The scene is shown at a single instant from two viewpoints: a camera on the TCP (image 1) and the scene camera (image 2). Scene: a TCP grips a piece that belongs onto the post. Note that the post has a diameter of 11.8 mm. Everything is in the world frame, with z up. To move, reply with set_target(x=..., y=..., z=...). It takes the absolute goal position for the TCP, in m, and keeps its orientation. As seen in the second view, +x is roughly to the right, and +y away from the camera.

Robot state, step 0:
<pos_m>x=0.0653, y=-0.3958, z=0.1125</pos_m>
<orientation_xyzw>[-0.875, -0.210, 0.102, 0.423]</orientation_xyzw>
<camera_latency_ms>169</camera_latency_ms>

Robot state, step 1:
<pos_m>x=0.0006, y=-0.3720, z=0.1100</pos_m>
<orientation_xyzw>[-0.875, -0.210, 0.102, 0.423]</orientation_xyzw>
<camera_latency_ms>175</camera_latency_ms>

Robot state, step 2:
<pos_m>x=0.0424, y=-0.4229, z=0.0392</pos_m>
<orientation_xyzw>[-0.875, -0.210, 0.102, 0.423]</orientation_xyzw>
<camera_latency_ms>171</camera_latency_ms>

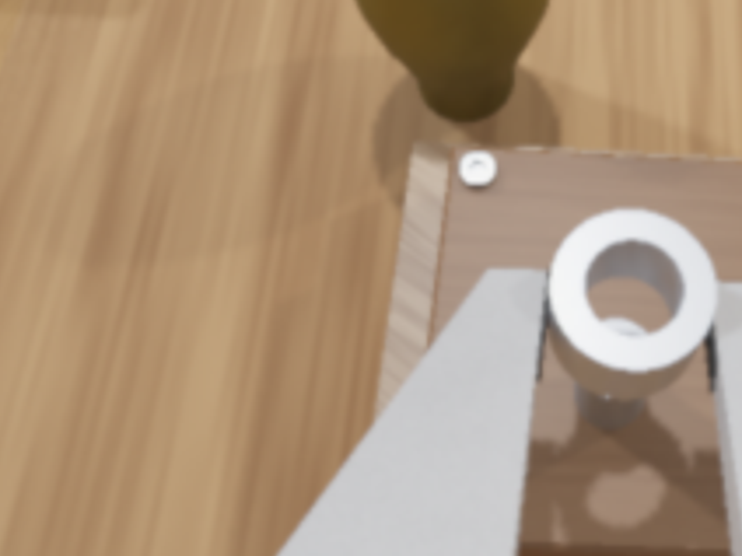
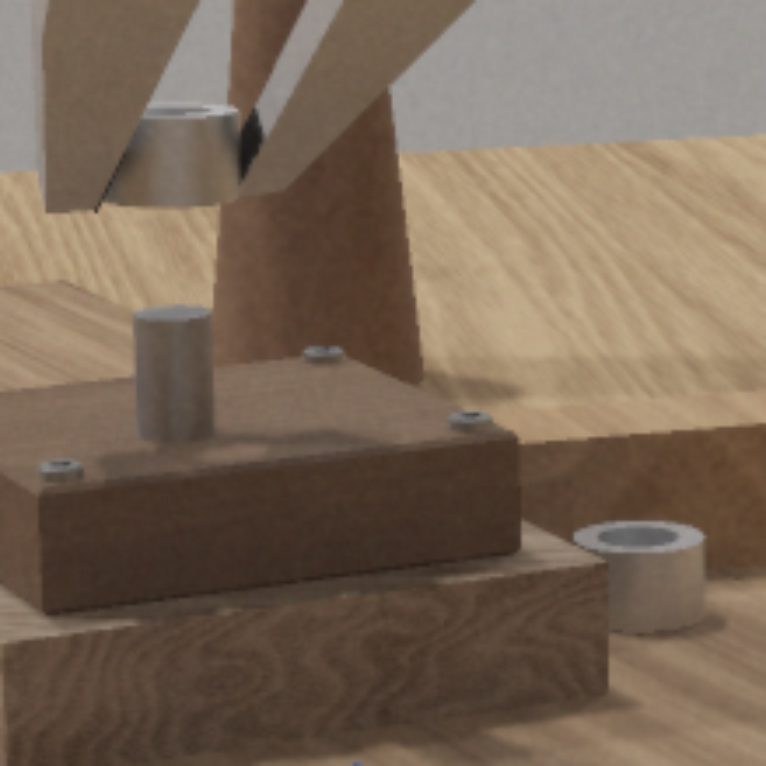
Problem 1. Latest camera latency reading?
171 ms
